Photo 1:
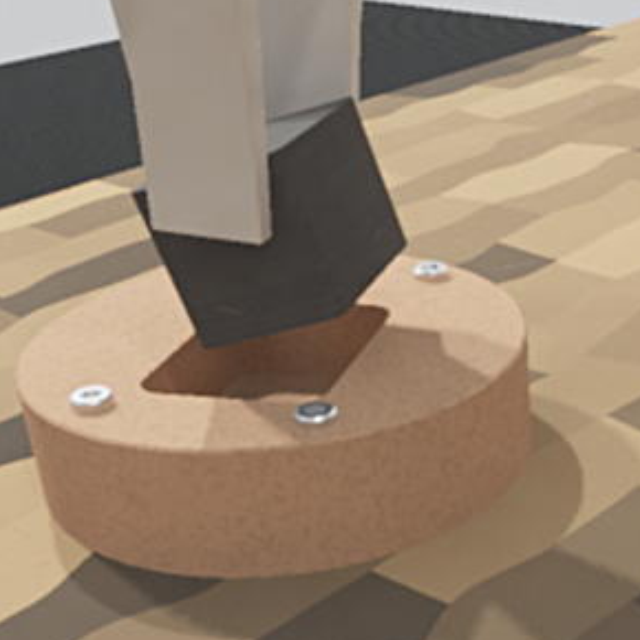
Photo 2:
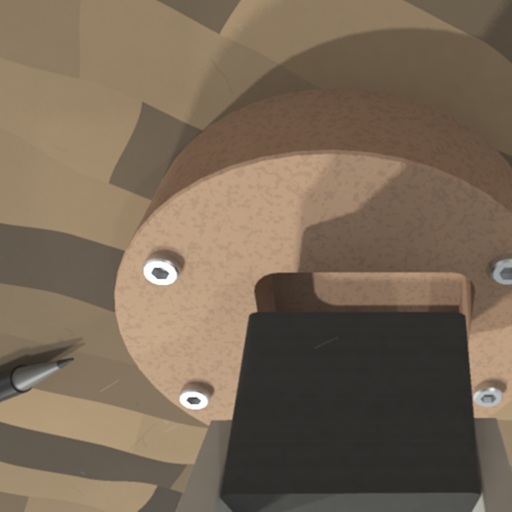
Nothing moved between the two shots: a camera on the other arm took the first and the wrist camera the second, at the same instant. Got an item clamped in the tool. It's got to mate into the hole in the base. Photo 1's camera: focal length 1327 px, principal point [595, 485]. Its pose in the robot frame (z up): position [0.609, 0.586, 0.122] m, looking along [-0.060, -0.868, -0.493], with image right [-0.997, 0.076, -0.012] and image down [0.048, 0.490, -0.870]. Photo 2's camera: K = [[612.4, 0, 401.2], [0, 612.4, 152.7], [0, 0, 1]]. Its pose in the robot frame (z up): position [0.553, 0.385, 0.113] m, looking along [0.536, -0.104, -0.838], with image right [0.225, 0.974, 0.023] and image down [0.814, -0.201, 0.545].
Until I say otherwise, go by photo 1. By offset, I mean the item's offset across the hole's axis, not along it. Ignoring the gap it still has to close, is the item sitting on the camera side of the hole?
Yes
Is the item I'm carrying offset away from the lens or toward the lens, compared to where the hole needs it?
It's offset toward the lens.
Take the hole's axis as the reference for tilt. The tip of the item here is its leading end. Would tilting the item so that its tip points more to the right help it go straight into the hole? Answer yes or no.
no
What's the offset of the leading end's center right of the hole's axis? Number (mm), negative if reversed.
+7.9
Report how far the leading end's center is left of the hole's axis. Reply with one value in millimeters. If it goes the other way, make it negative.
-7.9
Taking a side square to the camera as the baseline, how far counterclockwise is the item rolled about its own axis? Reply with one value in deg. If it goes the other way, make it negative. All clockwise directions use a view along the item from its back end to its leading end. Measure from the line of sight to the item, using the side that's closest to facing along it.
-28
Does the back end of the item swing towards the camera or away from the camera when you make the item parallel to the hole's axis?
towards
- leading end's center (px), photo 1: [310, 293]
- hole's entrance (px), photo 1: [272, 346]
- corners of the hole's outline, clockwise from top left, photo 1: [128, 392], [234, 296], [398, 306], [318, 405]
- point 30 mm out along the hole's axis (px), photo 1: [249, 186]
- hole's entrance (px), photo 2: [365, 331]
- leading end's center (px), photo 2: [359, 344]
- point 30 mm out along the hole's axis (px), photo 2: [361, 468]
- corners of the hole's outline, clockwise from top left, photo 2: [251, 272], [477, 272], [464, 381], [268, 382]
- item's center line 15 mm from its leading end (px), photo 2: [356, 426]
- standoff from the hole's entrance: 10.4 mm
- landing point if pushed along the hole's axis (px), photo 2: [361, 303]
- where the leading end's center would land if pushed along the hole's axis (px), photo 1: [317, 346]
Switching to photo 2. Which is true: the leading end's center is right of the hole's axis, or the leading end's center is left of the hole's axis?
left
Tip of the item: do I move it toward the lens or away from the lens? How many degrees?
Away from the lens, 17°
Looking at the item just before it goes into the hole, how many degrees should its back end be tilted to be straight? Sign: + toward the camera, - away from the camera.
+17°
